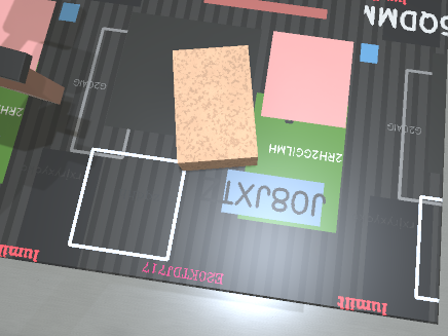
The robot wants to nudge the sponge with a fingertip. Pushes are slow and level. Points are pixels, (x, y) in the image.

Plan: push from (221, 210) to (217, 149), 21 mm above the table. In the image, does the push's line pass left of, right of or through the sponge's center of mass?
Through it

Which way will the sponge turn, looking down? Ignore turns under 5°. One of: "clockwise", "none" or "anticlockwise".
none
